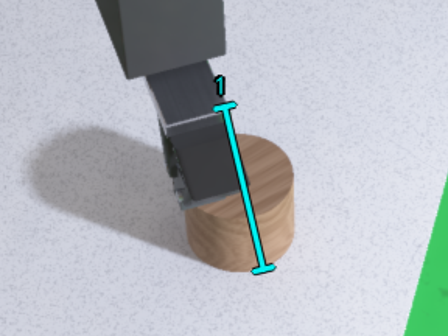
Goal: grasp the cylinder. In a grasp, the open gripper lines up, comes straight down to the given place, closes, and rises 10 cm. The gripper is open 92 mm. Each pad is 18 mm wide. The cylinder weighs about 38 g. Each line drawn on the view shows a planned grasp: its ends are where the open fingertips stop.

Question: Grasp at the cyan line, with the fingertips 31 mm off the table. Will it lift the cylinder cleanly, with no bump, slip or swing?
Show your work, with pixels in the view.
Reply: Open fingertips: [224, 106] and [263, 269]
Way in: clear.
The fingers overlap it by 5 mm from their tips.
Width at the pads: 46 mm
Once gripped, the pads press on it head-on.
Weight: about 38 g
Center of mass: [239, 202], 2 mm horizontally from the middle of where it's gripped
The pads can hold that.
Answer: Yes.
